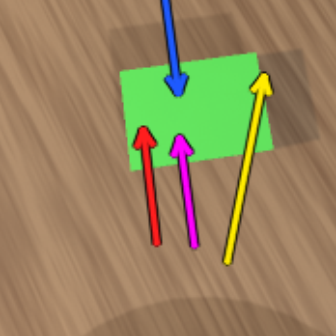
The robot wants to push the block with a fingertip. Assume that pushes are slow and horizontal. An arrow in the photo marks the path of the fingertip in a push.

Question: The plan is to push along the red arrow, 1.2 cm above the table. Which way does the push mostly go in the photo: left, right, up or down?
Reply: up

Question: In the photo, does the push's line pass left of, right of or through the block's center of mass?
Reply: Left of it

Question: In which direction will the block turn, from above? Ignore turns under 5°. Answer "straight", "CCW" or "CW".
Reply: CW
